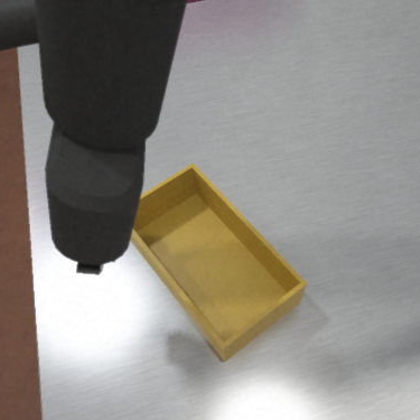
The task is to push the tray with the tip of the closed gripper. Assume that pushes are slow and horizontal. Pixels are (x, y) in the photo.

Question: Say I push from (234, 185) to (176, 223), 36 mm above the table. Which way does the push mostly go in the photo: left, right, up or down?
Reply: left

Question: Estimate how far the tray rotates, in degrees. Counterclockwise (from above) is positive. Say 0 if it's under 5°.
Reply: 31
